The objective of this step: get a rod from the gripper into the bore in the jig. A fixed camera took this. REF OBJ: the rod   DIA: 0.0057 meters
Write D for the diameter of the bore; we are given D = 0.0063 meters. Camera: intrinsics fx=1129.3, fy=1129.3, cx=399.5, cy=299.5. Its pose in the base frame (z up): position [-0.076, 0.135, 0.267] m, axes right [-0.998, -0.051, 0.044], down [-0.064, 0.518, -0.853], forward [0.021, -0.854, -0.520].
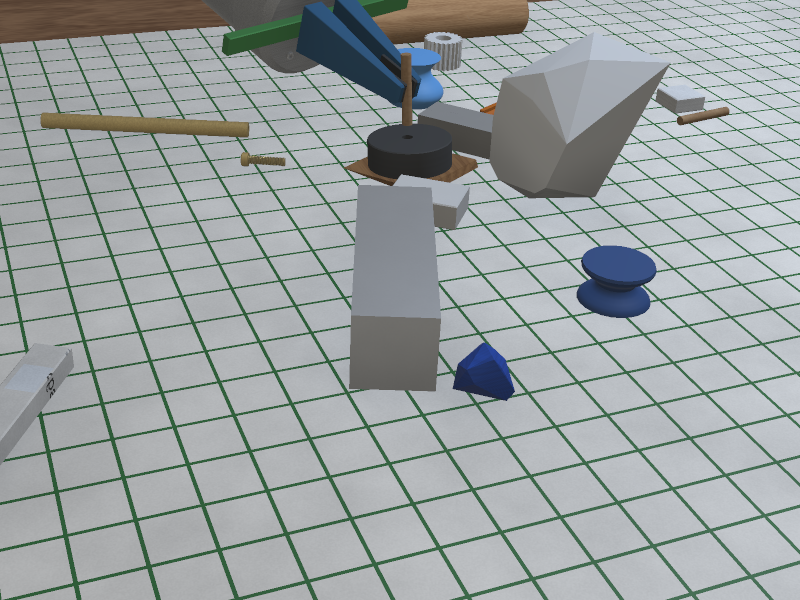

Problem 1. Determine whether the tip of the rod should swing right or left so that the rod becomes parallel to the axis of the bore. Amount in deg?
Left, 0.2 degrees

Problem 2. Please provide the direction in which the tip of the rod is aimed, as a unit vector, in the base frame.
[-0.07, 0.05, -1.00]

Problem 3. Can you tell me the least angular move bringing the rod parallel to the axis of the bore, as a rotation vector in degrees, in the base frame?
[0, 0, 0]

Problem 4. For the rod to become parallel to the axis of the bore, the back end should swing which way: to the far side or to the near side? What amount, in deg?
Near side, 0.3 degrees

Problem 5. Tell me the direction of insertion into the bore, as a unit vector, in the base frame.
[-0.06, 0.05, -1.00]

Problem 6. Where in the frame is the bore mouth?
(407, 137)

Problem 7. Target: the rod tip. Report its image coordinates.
(407, 124)

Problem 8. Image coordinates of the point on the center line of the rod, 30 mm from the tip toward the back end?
(406, 71)

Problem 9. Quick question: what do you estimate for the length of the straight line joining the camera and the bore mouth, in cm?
63.5 cm

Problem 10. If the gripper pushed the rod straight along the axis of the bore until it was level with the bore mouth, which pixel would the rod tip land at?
(407, 137)

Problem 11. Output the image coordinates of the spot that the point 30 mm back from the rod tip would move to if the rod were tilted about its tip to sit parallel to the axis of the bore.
(406, 71)
